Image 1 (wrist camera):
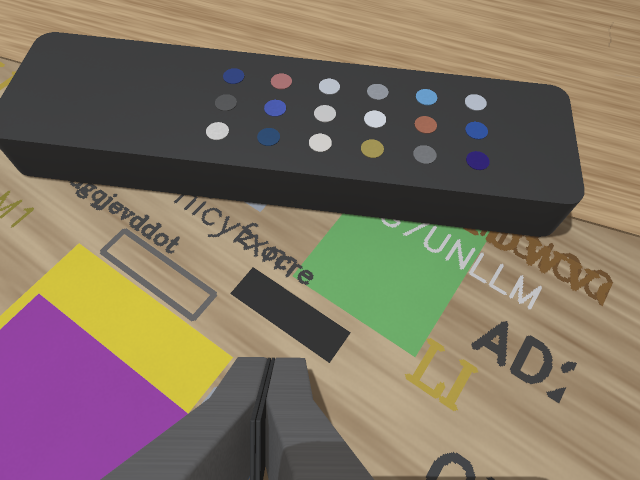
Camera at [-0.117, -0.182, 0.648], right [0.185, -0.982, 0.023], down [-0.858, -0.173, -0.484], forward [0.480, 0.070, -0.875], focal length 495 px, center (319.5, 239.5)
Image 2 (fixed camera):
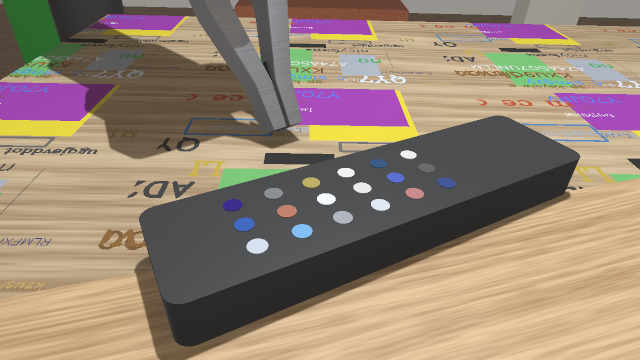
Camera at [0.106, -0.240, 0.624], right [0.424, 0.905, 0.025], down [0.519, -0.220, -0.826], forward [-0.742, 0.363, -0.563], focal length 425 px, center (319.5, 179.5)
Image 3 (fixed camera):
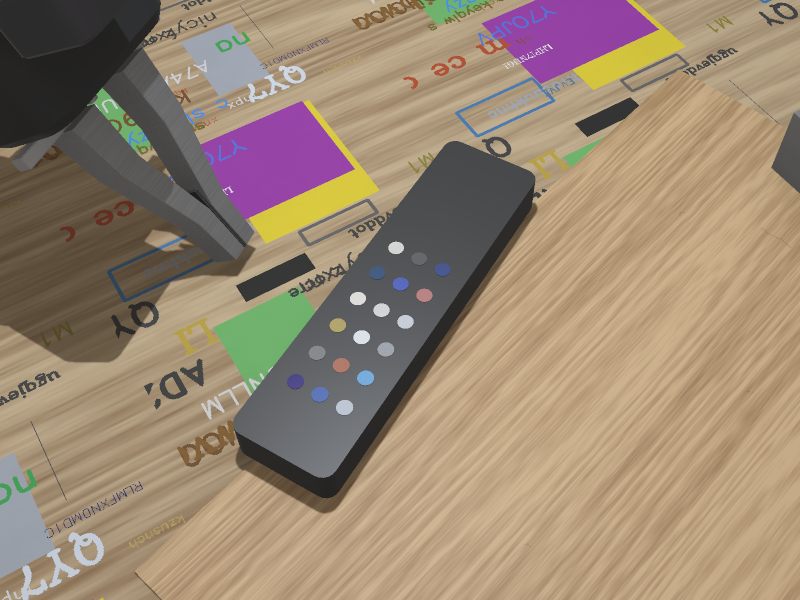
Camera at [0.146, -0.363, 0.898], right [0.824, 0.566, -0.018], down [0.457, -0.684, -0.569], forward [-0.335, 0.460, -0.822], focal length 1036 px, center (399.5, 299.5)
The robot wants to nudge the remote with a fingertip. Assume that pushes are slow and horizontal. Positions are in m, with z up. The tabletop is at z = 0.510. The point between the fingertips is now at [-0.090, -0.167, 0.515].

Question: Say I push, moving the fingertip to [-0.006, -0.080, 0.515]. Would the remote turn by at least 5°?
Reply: Yes.
